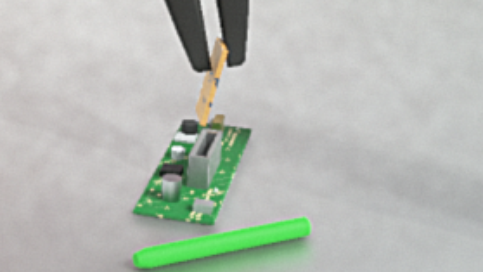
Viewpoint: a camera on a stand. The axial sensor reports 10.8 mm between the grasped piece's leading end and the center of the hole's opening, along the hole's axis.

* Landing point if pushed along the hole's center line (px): [198, 142]
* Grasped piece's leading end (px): [200, 117]
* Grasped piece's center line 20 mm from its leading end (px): [213, 71]
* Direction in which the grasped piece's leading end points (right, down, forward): [-0.27, 0.93, 0.24]
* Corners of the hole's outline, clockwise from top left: [206, 130], [217, 132], [205, 156], [194, 154]

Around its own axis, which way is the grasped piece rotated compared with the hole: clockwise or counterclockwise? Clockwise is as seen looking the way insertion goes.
Counterclockwise

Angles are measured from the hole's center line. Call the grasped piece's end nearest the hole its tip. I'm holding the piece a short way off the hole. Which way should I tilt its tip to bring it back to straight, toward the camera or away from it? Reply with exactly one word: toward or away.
away

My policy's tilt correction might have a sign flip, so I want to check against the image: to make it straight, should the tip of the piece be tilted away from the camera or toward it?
The tip should be tilted away from the camera.
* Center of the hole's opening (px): [206, 143]

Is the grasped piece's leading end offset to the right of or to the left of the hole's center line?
Left

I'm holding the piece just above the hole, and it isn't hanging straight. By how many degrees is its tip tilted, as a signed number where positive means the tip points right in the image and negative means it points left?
-12°

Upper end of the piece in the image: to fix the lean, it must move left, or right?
left
